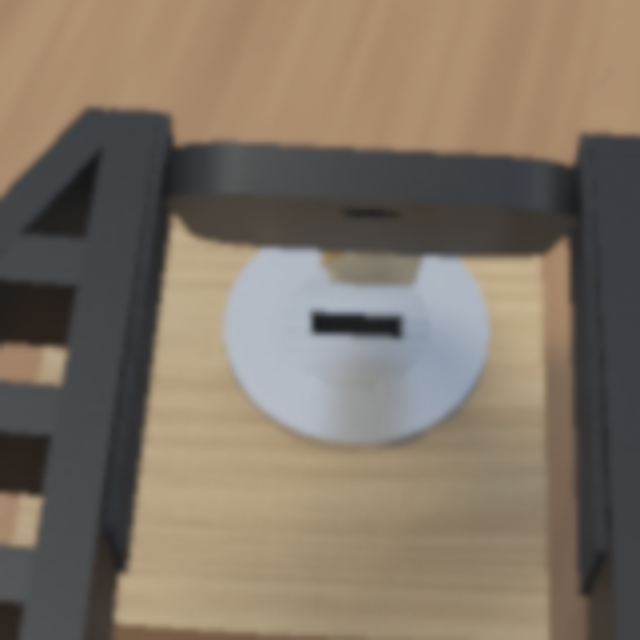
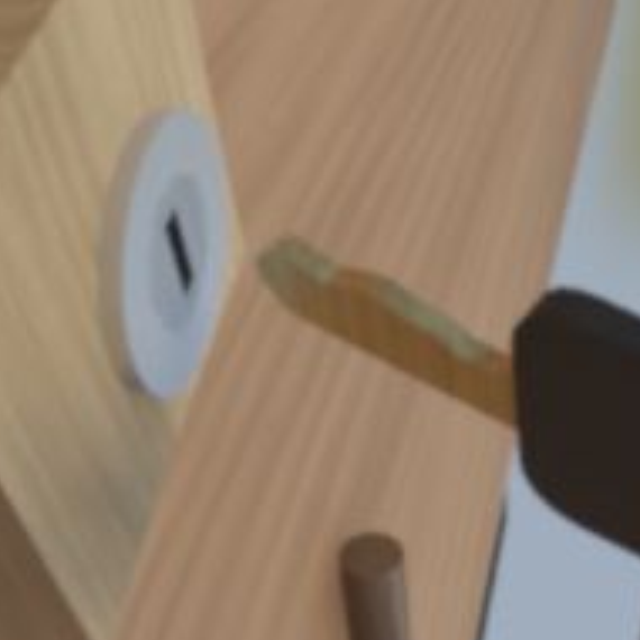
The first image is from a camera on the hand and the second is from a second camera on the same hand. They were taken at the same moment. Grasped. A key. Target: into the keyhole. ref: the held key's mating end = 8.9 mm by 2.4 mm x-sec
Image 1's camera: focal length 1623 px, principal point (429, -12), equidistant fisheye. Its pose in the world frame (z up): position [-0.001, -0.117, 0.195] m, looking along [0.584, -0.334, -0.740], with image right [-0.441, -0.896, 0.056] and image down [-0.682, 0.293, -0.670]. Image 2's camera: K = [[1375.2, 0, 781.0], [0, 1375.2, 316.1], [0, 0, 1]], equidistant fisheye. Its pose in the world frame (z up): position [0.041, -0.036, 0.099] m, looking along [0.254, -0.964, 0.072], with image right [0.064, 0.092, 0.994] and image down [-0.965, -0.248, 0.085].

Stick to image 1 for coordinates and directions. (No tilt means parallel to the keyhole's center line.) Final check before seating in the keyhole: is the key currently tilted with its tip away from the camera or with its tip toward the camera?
It is tilted with its tip 26° away from the camera.
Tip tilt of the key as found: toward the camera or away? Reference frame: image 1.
As found, the tip is tilted 26° away from the camera.
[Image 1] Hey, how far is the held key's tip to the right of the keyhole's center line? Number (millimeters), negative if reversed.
1.0
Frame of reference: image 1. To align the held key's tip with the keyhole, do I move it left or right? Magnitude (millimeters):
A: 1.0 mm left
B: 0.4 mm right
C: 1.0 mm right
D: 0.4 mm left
A
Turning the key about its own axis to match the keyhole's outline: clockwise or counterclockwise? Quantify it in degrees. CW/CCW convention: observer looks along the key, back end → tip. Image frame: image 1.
0°
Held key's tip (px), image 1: (369, 274)
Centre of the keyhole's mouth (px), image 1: (356, 325)
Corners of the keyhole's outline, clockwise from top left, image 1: (311, 310), (403, 315), (402, 339), (309, 334)
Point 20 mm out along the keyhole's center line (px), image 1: (361, 215)
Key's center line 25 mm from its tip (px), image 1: (370, 240)
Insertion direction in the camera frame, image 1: [-0.06, 0.67, 0.74]
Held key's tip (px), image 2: (265, 258)
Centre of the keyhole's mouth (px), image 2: (179, 253)
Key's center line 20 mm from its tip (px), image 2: (437, 346)
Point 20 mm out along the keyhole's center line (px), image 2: (385, 270)
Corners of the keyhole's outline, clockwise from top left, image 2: (174, 205), (193, 276), (185, 298), (164, 227)
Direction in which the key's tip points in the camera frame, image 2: [-0.89, -0.40, 0.22]
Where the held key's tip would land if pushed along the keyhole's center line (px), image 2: (185, 251)
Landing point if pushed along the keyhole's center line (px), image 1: (367, 315)
